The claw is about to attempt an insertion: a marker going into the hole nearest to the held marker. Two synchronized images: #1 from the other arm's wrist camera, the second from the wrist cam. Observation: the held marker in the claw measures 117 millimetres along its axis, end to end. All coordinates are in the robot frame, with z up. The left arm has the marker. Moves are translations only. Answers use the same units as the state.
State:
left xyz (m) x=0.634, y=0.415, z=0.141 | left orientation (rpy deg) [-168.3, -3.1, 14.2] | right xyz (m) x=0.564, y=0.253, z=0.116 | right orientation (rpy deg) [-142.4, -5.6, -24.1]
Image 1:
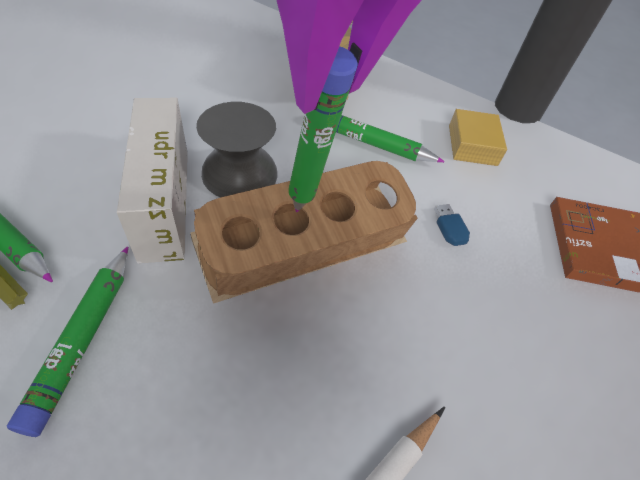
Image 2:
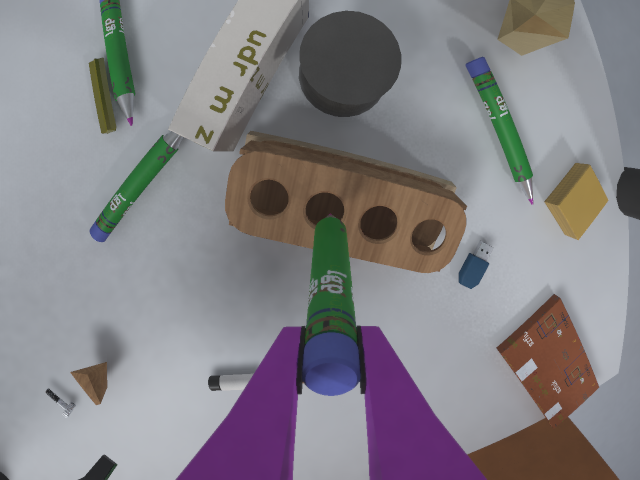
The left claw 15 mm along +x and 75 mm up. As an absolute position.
x=0.649, y=0.415, z=0.216
